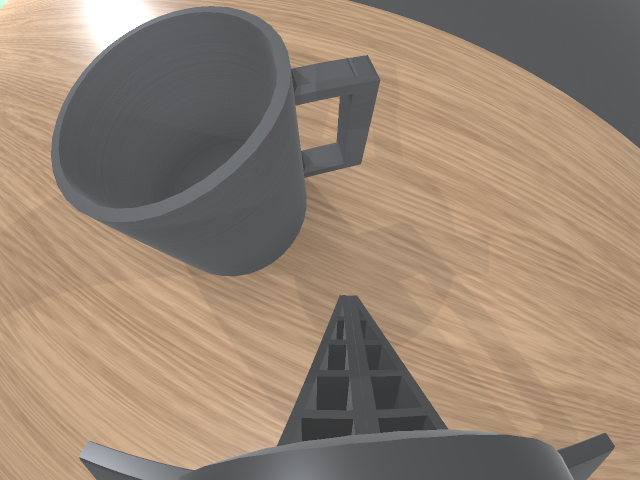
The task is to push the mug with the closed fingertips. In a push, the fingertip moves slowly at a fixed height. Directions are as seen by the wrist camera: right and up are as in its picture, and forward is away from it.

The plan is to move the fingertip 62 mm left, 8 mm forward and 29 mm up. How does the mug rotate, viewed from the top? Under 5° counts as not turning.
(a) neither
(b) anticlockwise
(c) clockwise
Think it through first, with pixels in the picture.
The push goes from [347, 303] to [204, 233].
In the picture, it goes mostly left.
The center of mass is at [222, 165]. Projected to the push's height, it's at [230, 178].
The push's line passes below the center of mass.
Pushing left, below the center of mass, turns it clockwise.
Answer: c
